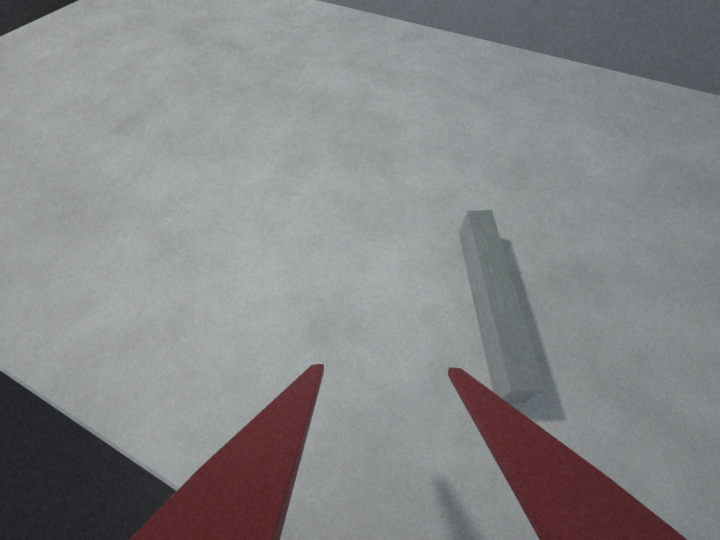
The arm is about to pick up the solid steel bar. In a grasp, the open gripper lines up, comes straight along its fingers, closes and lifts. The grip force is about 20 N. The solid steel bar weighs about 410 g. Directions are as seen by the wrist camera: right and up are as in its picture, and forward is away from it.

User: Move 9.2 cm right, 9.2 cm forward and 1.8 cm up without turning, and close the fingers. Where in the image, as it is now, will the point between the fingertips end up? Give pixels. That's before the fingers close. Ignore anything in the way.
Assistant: (522, 302)

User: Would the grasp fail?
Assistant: Yes.
